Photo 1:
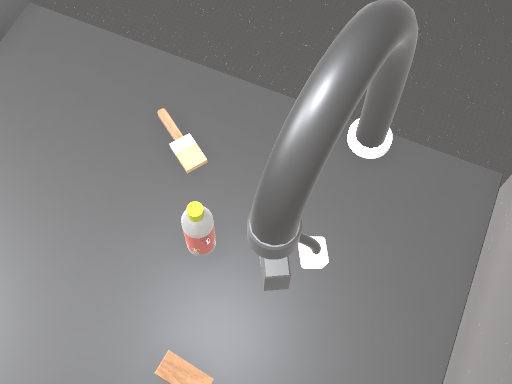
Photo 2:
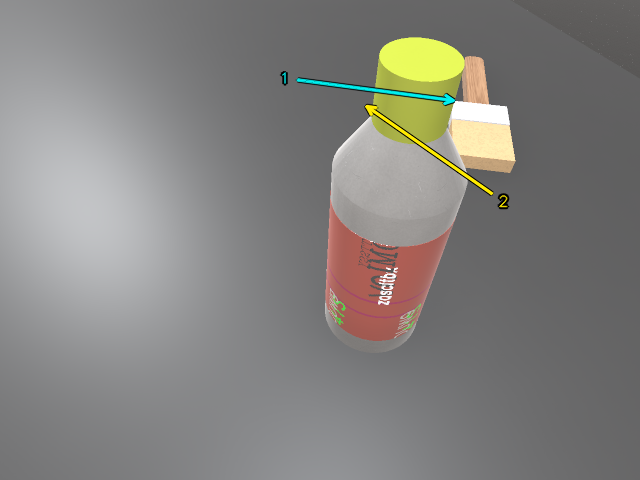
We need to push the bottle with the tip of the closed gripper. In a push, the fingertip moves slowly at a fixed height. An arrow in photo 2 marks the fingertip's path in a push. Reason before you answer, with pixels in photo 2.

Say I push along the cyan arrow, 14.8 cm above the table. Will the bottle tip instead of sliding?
Center of mass: (385, 239)
Path: (298, 79) to (453, 100)
The push is 14.8 cm up, and the edge of the base is 2.8 cm past the center of mass.
Tipping takes table friction over about 0.2, and most tables have more.
Answer: Yes.
